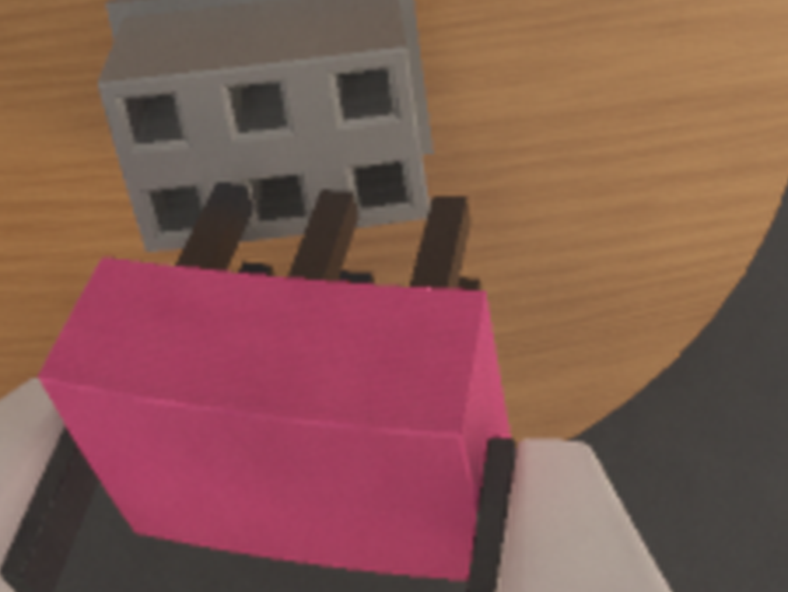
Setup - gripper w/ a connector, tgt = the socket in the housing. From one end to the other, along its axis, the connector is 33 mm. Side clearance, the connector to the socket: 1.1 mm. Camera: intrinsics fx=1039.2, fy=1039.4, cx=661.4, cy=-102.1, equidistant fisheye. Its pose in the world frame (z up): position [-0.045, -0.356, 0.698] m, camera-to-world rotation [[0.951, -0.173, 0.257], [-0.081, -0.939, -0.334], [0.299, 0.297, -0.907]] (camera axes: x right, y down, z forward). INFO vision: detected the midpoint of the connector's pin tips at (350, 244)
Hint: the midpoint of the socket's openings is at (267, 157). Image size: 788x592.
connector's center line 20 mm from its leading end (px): (304, 387)
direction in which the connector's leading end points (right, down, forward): [0.00, -0.43, 0.90]
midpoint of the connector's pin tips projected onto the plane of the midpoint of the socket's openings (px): (347, 201)
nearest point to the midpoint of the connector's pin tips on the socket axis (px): (265, 198)
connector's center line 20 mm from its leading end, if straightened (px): (362, 369)
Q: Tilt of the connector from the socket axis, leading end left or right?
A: right
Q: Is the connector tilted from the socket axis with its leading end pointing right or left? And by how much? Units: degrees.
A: 16° right
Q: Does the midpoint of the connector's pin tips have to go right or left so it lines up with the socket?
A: left
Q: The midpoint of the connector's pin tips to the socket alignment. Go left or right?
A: left
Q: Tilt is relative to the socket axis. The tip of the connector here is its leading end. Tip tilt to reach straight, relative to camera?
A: 10° away from the camera.
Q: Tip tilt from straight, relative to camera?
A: 10° toward the camera.
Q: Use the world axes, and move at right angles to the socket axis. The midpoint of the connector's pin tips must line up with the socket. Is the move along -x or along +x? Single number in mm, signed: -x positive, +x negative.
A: 7.4
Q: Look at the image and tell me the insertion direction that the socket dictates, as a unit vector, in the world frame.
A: [0.00, 0.00, -1.00]
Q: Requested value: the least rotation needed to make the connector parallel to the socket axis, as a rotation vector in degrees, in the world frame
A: [-6, 18, 0]
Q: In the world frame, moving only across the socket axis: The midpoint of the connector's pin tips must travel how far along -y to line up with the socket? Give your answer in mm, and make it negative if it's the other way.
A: -7.7
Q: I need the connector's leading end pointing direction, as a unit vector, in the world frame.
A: [0.31, 0.10, -0.95]
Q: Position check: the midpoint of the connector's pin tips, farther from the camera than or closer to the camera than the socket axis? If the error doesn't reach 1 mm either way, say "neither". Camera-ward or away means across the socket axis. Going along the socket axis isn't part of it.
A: farther
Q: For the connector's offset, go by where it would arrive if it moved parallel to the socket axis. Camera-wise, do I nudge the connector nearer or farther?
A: nearer
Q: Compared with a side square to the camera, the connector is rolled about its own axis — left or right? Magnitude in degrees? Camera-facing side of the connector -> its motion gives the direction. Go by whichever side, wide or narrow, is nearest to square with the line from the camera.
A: 23° left
